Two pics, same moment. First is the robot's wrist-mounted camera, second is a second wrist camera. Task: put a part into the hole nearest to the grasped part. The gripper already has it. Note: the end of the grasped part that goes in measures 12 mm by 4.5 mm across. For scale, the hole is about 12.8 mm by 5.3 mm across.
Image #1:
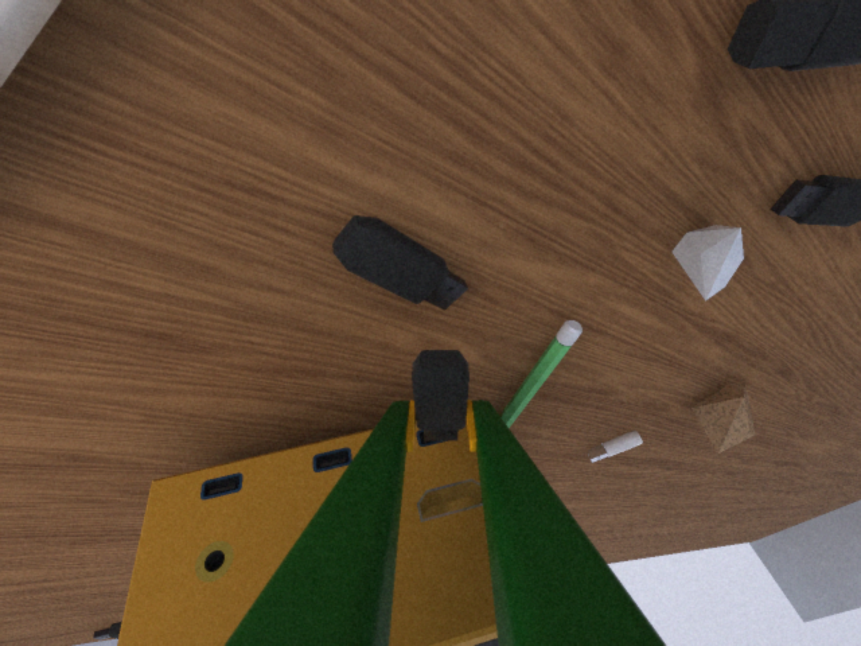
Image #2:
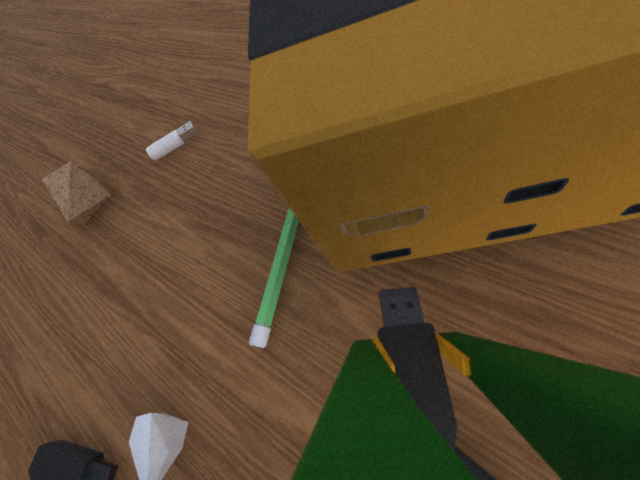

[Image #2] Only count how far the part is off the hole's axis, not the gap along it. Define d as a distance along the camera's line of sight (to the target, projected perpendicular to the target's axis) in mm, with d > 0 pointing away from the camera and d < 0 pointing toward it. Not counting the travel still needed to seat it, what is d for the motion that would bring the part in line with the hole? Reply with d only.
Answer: 8.7
